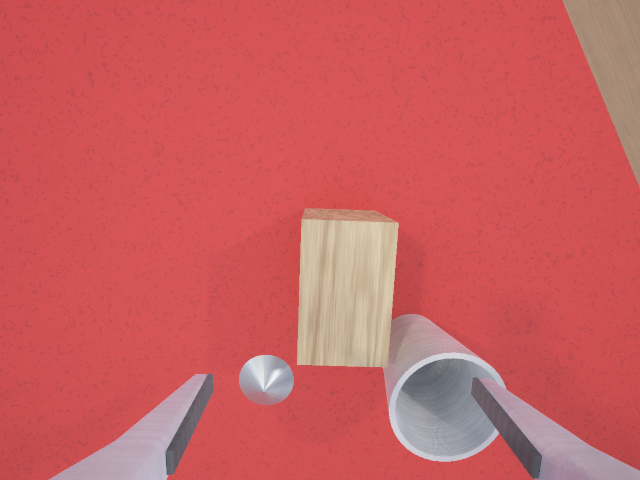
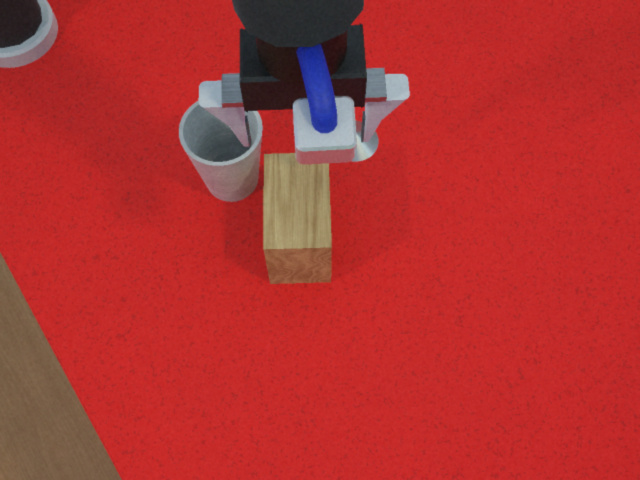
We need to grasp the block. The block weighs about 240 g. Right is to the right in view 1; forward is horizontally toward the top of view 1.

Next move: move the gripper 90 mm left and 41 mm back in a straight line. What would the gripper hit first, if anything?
Nothing
